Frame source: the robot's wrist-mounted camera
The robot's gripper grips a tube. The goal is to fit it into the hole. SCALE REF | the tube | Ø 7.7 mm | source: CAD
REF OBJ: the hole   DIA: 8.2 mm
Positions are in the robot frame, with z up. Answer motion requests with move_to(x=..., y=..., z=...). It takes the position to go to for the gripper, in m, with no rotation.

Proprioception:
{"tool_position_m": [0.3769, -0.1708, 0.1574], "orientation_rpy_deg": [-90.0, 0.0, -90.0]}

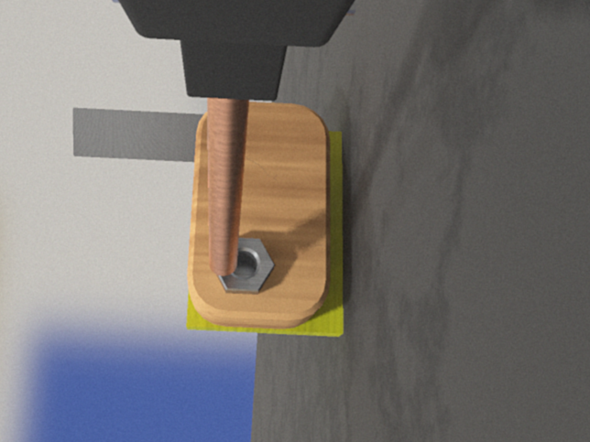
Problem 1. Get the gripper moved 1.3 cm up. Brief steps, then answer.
Now at [0.3769, -0.1708, 0.1574]
Move by [0.0000, 0.0000, 0.0130]
x: 0.3769 + 0.0000 = 0.3769
y: -0.1708 + 0.0000 = -0.1708
z: 0.1574 + 0.0130 = 0.1704
So: move_to(x=0.3769, y=-0.1708, z=0.1704)
